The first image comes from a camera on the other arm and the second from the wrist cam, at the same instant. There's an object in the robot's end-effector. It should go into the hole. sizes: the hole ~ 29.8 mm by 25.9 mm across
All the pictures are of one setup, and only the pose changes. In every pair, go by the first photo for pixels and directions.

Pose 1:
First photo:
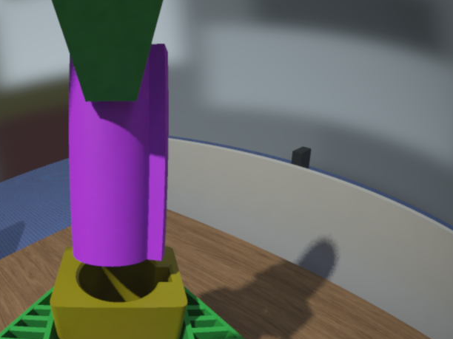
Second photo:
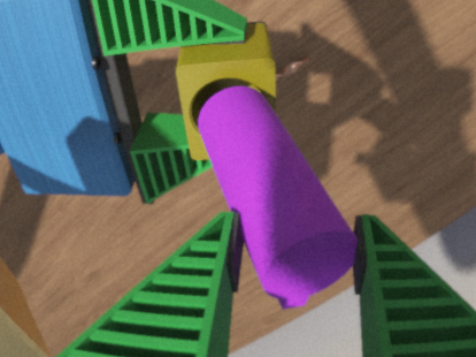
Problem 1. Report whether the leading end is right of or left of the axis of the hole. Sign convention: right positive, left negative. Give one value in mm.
-2.0
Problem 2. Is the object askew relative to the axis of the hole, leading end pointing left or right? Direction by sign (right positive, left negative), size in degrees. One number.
0
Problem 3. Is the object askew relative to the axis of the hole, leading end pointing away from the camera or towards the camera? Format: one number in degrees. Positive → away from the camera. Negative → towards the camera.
-14
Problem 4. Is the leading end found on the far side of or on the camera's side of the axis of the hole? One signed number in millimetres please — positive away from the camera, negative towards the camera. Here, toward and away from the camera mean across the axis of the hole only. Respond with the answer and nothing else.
1.7
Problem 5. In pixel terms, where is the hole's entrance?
x=118, y=272

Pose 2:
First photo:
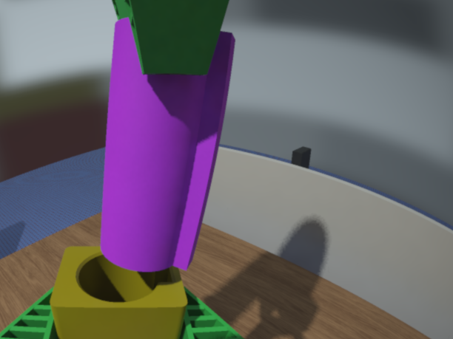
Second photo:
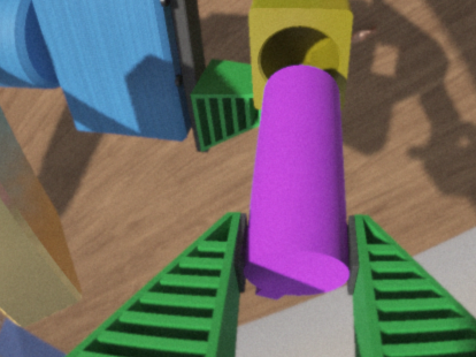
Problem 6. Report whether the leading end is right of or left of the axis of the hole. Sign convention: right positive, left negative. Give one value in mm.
6.5
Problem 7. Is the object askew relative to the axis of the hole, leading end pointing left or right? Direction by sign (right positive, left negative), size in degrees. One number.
-4
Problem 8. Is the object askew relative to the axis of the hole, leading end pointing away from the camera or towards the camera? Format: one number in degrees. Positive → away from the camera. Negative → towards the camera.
0
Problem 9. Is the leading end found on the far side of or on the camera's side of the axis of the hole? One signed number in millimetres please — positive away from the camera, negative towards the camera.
1.1
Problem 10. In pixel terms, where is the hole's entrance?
x=118, y=272

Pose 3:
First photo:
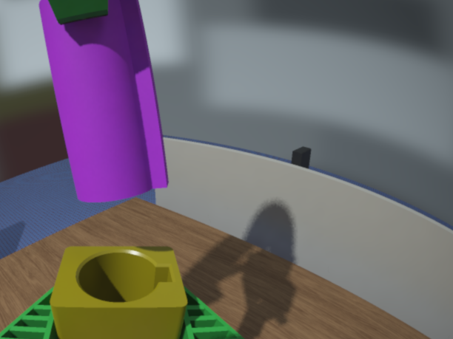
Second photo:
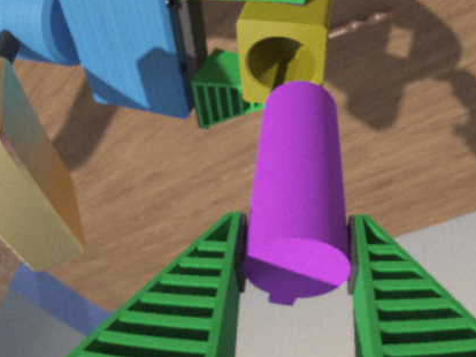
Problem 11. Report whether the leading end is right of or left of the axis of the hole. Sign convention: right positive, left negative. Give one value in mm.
-0.7
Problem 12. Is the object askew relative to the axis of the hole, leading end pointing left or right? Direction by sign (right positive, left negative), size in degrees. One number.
9
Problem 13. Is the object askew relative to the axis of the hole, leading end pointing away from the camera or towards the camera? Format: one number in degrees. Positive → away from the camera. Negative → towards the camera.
-6
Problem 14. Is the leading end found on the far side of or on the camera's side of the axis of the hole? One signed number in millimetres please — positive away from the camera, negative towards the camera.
10.3
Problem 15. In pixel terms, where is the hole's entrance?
x=118, y=272

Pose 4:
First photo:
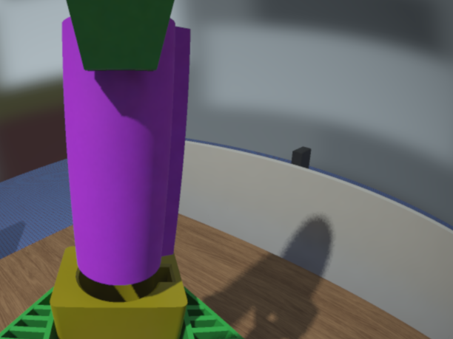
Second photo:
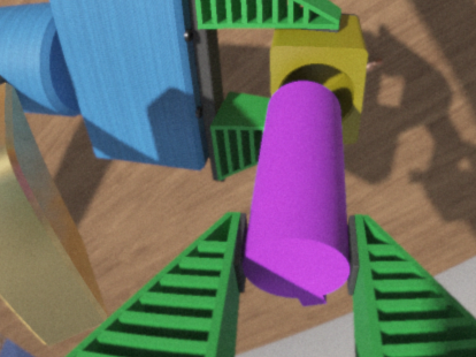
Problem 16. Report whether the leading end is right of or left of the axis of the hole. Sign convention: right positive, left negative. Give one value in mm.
0.1
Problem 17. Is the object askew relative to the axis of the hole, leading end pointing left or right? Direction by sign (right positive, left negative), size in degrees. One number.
0
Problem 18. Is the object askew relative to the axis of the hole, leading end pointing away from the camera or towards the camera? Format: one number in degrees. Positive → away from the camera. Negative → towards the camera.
1
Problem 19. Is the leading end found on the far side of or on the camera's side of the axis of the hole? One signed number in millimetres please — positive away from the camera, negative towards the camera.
-4.3
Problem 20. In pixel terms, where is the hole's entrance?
x=118, y=272

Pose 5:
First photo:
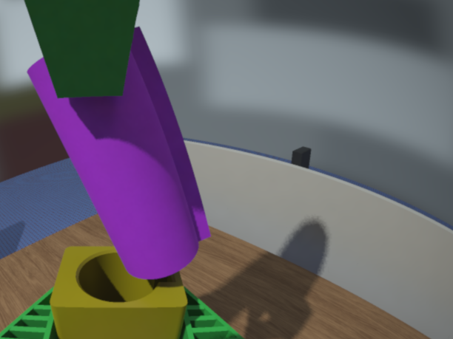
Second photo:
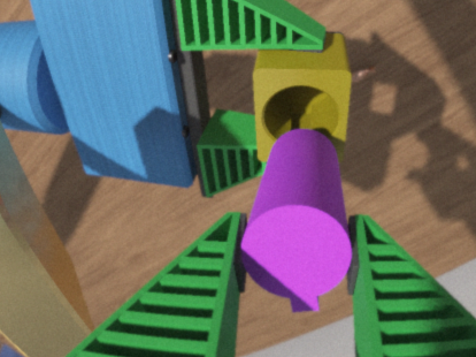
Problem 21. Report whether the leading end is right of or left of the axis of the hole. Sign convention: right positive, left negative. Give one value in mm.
12.8
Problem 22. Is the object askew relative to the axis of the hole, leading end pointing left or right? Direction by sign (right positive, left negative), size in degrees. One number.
22
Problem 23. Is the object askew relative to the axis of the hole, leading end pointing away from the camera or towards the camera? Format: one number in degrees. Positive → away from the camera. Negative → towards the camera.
3
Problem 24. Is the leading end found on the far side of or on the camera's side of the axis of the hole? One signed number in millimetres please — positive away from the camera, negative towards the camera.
2.1
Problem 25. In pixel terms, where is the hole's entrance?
x=118, y=272
